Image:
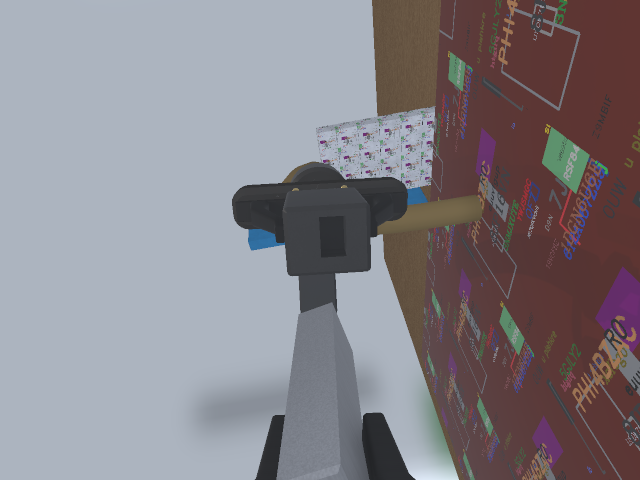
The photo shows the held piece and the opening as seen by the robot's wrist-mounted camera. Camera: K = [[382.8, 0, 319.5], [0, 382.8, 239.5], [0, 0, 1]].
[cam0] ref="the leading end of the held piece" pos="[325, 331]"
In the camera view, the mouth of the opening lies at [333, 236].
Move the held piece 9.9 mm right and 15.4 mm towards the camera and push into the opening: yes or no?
No. Tilt the held piece's back end 2.7 degrees right, pivoting on its tip. Turn it 18.5 degrees clockwise, as seen from its back end. Then make that move, and slide it straight in.
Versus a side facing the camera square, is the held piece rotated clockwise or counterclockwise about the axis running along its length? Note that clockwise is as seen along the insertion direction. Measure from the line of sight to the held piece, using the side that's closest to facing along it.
Counterclockwise
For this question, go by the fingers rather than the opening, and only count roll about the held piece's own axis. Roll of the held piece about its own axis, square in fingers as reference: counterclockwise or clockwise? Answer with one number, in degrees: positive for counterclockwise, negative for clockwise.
21.9
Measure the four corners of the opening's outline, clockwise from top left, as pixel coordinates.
[319, 217], [345, 215], [346, 256], [321, 257]
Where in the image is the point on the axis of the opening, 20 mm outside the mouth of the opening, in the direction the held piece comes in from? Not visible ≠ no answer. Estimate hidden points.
[336, 248]
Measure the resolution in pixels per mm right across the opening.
2.0
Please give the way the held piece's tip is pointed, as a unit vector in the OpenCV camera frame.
[0.01, -0.27, 0.96]
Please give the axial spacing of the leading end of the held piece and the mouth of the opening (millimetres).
63.9 mm
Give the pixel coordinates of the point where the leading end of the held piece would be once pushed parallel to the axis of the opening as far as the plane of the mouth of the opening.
[319, 268]
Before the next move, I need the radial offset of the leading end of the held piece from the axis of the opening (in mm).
18.3 mm
